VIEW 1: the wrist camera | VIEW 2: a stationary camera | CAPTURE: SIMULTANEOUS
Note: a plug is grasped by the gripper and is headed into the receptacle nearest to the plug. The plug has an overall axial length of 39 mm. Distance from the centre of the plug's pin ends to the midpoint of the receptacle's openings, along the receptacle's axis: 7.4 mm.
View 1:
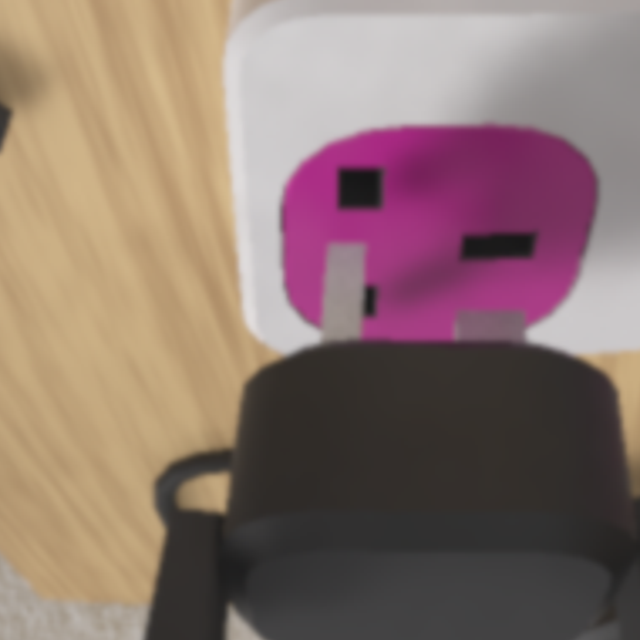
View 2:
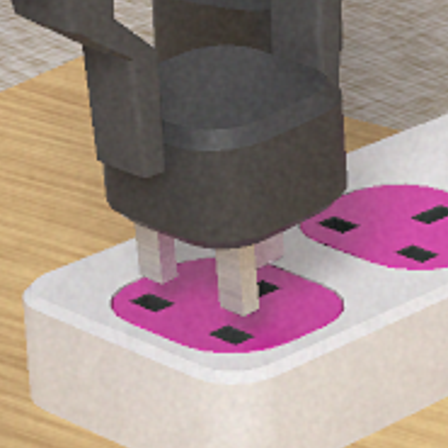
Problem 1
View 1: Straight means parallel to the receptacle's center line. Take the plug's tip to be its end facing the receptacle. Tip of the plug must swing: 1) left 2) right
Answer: 1
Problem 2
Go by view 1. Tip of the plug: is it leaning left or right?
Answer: Right.
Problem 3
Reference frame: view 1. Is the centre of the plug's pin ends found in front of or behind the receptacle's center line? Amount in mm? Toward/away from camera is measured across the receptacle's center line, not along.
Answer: behind, 3.9 mm
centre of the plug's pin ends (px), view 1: (426, 316)
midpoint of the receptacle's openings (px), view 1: (437, 248)
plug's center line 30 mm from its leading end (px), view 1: (425, 540)
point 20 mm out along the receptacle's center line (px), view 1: (448, 384)
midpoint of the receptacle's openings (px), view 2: (227, 303)
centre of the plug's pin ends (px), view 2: (234, 275)
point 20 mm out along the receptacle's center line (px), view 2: (223, 206)
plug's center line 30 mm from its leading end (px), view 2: (222, 130)
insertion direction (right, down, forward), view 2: [-0.01, 0.88, 0.47]
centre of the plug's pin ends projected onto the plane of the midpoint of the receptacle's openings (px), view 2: (236, 311)
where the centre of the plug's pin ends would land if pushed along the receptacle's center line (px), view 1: (422, 269)
